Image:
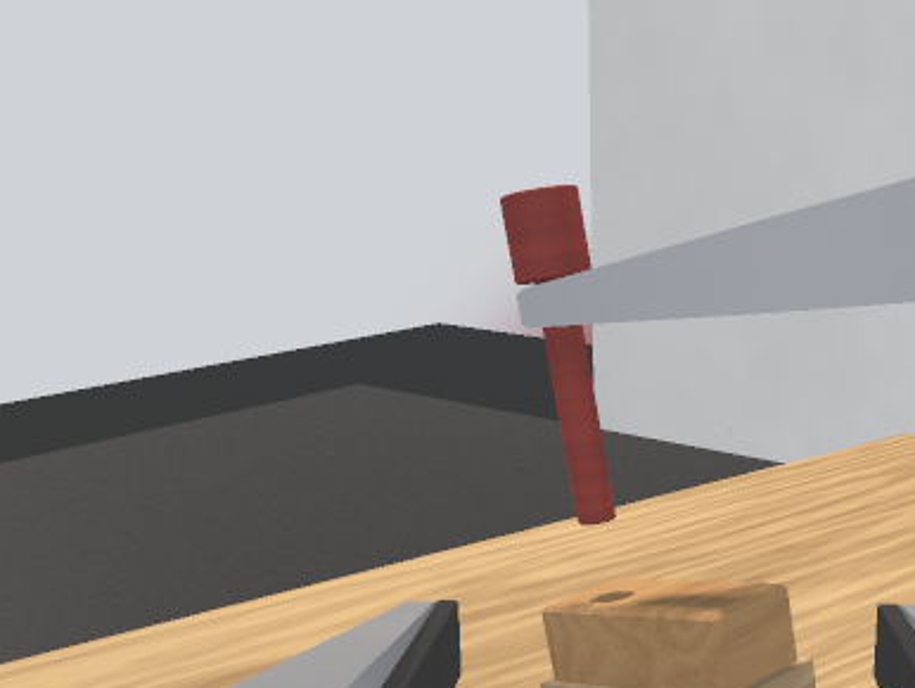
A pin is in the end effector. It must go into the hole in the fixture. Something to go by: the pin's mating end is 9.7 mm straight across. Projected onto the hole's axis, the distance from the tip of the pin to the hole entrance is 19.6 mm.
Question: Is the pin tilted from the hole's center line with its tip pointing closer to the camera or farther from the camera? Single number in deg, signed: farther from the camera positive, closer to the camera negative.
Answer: 0.0

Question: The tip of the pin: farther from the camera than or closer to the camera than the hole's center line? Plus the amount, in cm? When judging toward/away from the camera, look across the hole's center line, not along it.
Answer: Hard to tell from this view: probably between 0.9 cm closer and 0.4 cm farther. A closer look or another angle would help.
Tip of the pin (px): [597, 521]
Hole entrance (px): [611, 596]
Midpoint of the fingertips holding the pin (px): [532, 308]
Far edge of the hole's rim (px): [611, 591]
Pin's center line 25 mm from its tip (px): [579, 422]
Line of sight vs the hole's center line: 77.5°
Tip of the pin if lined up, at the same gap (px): [598, 521]
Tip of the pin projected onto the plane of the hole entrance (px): [610, 596]
